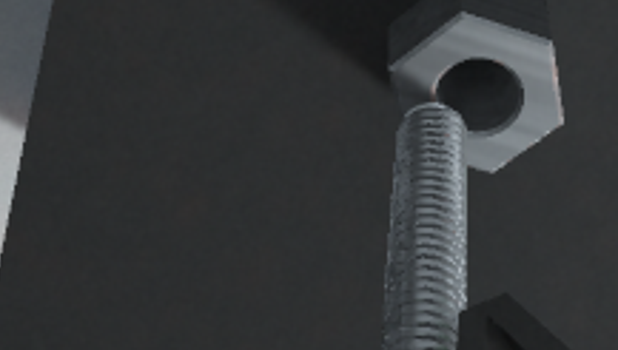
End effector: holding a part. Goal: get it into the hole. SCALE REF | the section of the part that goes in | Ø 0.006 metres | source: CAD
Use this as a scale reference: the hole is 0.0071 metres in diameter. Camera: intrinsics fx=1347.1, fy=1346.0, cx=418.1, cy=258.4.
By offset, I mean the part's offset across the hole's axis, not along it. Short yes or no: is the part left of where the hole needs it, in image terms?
Yes
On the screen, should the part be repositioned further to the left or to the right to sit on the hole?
It should be repositioned further to the right.
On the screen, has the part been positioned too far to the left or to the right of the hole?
It has been positioned too far to the left.
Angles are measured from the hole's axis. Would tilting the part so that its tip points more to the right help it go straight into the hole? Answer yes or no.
no
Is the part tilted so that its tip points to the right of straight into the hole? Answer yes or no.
yes
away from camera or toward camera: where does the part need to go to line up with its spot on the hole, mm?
toward camera, 2.8 mm
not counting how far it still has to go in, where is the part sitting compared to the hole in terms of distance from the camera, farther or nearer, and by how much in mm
farther, 2.8 mm
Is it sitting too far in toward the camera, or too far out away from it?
Too far out away from it
